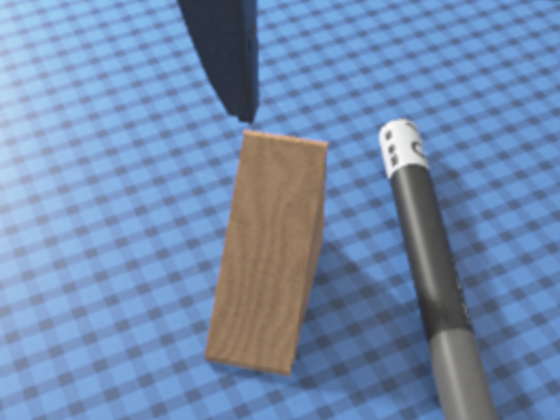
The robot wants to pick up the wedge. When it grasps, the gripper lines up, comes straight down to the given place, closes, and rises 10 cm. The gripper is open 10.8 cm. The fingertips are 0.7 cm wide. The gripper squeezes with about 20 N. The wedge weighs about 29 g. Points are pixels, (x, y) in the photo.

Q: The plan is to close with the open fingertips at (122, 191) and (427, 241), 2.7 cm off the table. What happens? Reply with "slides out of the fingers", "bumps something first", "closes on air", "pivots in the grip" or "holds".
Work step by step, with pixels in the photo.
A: Way in: clear.
The fingers overlap it by 1.3 cm from their tips.
Width at the pads: 2.8 cm
Once gripped, the pads press on it head-on.
Weight: about 29 g
Center of mass: (272, 244), 0.4 cm horizontally from the middle of where it's gripped
The pads can hold that.
Answer: holds
